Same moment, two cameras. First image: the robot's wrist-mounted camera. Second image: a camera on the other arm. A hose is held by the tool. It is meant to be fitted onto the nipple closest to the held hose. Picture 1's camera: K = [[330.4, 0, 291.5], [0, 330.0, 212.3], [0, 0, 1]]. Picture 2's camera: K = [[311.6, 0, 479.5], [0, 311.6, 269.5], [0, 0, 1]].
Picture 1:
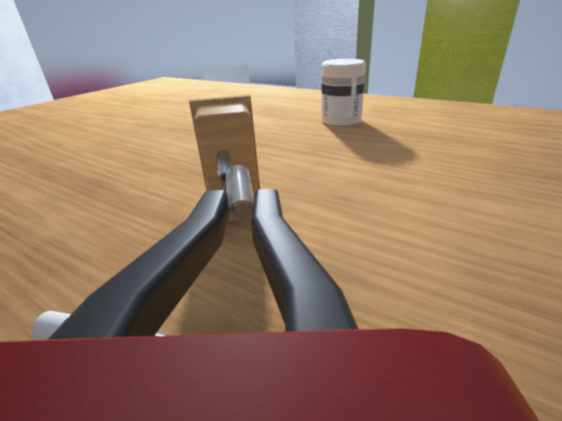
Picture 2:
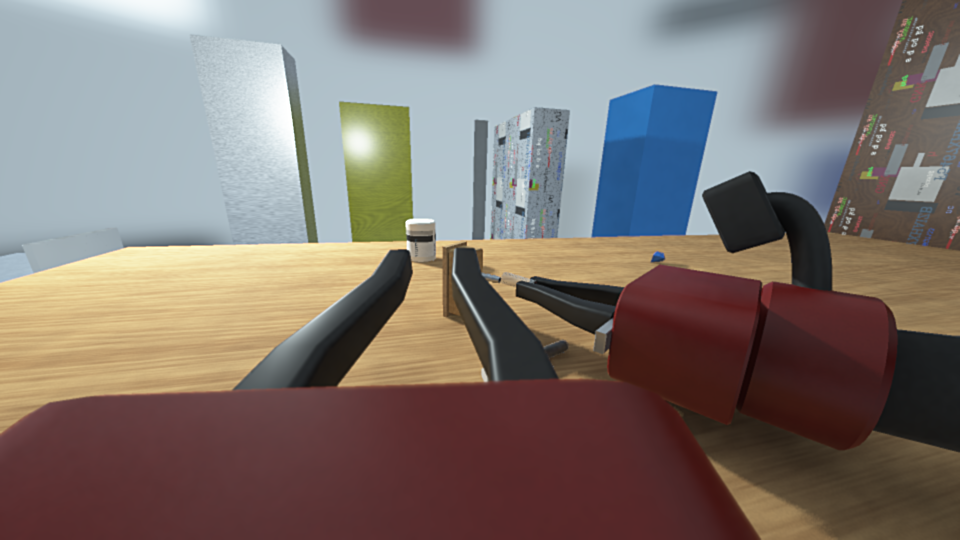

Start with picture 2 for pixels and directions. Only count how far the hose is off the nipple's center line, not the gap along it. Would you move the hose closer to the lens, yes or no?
Yes

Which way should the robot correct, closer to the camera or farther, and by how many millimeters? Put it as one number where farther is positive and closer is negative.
-4.8 mm

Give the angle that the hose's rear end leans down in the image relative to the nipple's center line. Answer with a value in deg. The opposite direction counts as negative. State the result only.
5

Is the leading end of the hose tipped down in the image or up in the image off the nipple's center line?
Up

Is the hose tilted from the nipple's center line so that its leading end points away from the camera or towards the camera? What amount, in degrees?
Towards, 1°

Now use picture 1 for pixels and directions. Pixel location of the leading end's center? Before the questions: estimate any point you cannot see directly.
(237, 174)

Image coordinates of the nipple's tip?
(225, 178)

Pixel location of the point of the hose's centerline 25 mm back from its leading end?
(241, 205)

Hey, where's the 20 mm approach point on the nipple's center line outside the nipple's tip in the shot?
(227, 198)

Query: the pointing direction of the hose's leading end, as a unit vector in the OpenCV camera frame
[-0.19, -0.57, 0.80]

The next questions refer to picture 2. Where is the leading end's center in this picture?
(503, 277)

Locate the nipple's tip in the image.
(499, 280)

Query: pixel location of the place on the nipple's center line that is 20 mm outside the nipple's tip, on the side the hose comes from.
(520, 284)

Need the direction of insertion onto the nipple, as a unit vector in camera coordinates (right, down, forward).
[-0.85, -0.18, 0.50]

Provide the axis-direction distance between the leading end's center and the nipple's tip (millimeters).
0.8 mm

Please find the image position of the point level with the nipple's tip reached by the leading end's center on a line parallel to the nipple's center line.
(502, 277)

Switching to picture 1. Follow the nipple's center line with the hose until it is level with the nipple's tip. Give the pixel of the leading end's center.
(237, 174)
